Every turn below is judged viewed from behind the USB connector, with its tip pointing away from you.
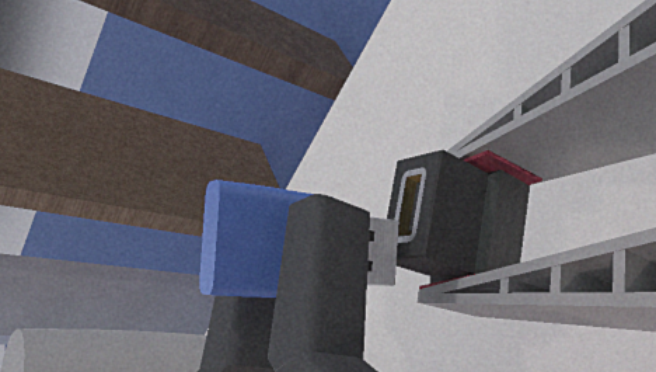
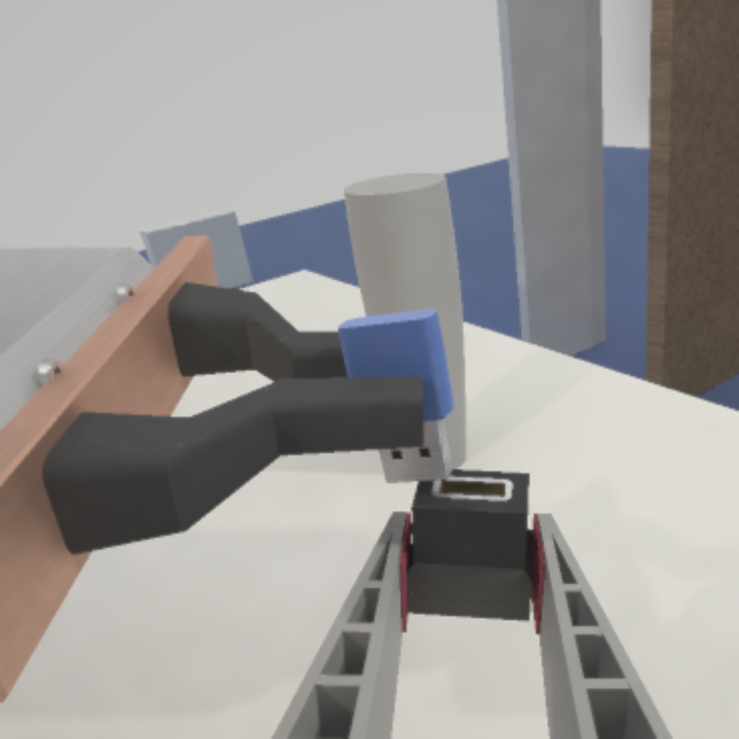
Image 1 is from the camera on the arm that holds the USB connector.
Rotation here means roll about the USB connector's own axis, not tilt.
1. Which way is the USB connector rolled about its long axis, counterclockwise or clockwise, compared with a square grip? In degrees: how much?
clockwise, 13°

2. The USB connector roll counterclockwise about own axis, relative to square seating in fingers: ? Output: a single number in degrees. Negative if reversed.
-13

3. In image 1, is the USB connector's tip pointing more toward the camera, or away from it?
away
